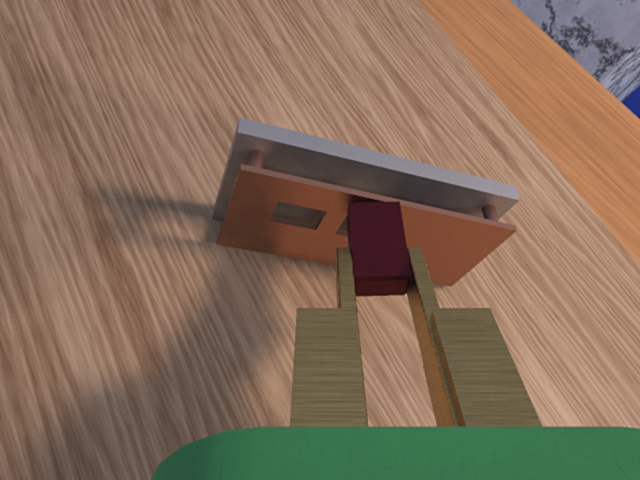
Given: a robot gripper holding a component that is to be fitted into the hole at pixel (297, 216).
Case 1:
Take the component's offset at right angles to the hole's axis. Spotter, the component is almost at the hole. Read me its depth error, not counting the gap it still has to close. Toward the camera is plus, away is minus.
+3 mm
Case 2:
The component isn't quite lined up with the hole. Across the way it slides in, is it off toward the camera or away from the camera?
toward
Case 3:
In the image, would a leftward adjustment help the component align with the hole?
Yes
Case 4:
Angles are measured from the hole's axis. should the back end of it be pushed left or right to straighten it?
left
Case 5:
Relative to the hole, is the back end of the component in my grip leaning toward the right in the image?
Yes
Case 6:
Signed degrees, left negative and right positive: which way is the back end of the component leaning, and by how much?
+2°
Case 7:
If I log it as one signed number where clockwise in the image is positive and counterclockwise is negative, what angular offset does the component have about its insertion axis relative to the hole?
-19°
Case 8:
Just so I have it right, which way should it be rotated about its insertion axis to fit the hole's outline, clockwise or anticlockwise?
Clockwise
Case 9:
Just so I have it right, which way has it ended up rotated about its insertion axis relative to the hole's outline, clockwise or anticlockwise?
Anticlockwise
